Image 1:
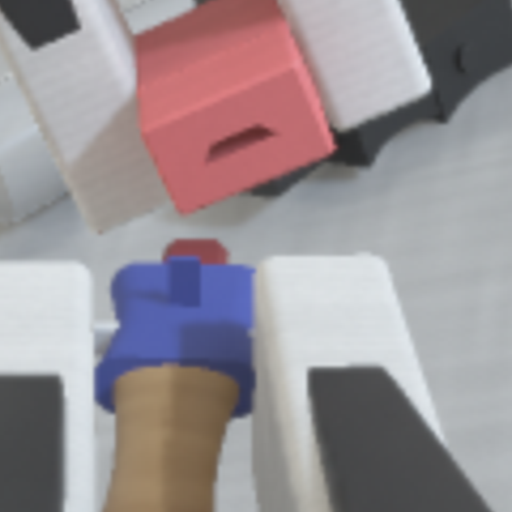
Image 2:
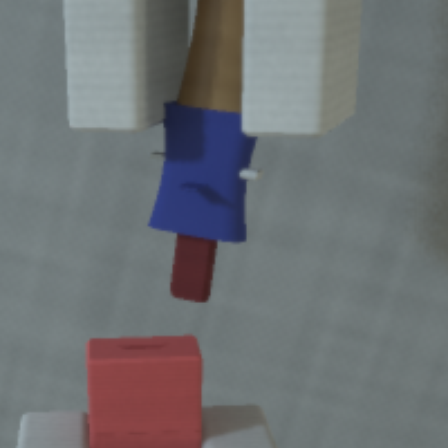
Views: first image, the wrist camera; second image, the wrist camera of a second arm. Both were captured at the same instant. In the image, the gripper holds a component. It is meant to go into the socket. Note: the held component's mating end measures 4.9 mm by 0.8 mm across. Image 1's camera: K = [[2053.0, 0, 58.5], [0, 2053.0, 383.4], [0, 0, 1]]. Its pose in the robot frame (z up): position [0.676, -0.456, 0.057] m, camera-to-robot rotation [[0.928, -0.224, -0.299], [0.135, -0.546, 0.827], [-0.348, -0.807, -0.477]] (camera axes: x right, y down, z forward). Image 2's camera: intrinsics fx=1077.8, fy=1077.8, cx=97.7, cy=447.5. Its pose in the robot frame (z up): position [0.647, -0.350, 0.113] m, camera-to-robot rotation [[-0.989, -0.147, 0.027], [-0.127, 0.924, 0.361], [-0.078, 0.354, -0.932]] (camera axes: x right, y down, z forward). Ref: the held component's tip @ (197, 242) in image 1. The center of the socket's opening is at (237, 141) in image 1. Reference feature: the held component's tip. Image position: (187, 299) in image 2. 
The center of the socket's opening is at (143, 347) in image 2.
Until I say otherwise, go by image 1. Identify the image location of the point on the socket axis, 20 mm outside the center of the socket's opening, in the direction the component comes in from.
(257, 245)
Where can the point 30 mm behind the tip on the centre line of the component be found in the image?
(166, 457)
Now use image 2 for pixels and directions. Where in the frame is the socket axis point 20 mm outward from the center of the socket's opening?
(139, 169)
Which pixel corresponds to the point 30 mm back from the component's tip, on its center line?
(224, 24)
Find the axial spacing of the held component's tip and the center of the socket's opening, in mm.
4.0 mm
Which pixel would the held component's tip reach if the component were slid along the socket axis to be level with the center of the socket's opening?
(187, 332)
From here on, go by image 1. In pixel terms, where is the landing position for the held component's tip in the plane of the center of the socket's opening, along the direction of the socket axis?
(194, 221)
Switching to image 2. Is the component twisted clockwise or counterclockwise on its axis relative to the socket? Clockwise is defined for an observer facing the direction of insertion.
clockwise
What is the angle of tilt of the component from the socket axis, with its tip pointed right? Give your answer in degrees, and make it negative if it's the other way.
-7.4
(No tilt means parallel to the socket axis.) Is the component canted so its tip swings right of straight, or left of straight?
Left
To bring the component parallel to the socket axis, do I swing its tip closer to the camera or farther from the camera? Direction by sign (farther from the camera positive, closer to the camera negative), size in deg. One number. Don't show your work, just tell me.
1.4
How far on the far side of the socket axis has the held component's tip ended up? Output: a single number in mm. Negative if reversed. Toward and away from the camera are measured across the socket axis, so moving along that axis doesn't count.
4.9
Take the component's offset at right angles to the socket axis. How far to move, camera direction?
4.9 mm toward the camera.
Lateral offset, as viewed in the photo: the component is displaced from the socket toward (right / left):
Right
